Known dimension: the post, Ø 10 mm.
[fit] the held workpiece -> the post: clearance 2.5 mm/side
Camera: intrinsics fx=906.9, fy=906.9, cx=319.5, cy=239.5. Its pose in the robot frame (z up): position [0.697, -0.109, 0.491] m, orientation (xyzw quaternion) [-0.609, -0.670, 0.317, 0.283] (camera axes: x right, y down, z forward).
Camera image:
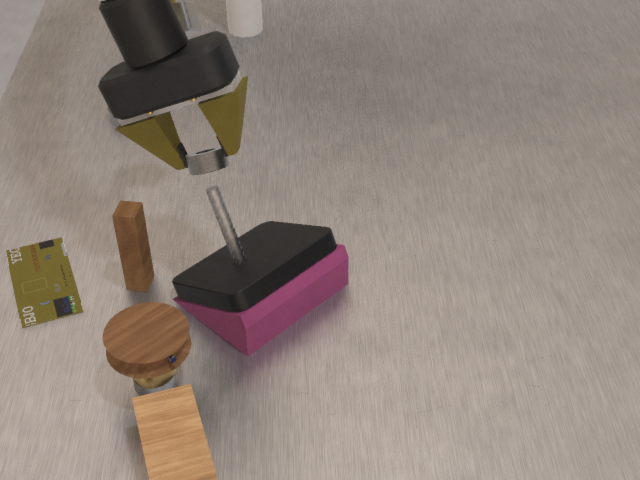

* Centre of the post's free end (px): (212, 188)
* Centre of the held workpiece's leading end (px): (210, 169)
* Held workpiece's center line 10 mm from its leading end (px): (206, 156)
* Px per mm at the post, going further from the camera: 0.4
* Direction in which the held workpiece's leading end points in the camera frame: [0.23, 0.95, 0.22]
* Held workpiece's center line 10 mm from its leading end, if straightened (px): (205, 157)
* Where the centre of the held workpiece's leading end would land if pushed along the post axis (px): (218, 191)
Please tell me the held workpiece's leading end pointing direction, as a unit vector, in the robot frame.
[0.41, 0.27, -0.87]
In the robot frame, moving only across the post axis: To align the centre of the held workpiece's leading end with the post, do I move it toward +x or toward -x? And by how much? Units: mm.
9.8 mm -x
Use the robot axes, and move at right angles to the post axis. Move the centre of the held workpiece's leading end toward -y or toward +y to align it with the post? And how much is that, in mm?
6.9 mm -y
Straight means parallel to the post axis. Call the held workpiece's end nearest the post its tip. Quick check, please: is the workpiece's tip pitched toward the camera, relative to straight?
Yes
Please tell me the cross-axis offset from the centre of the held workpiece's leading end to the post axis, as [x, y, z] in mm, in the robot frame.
[-9.8, -6.9, -5.2]
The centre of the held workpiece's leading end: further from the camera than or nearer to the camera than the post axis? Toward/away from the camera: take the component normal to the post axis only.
Nearer
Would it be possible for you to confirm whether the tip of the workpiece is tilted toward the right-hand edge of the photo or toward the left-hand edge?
It is tilted toward the left-hand edge.
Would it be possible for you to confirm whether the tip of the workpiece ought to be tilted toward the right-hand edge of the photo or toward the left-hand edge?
It ought to be tilted toward the right-hand edge.
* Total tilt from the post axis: 10 degrees
